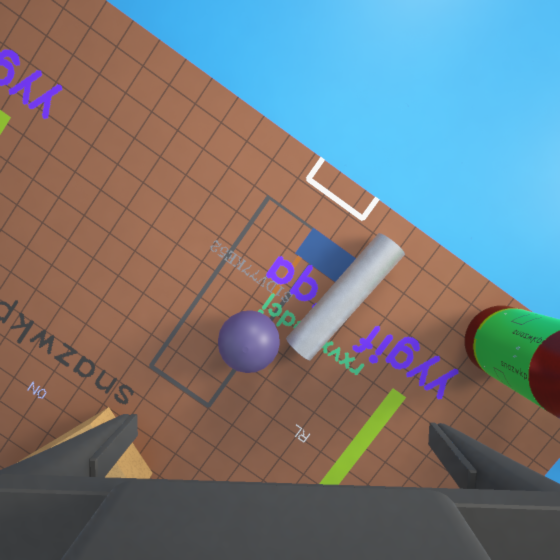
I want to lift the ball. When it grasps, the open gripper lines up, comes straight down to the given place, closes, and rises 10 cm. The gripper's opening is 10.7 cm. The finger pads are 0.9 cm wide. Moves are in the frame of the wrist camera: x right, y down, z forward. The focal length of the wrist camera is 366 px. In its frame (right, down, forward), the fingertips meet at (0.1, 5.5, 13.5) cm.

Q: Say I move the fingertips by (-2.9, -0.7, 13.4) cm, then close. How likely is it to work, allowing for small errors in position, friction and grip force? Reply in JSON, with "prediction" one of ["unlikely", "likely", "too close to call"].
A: {"prediction": "too close to call"}
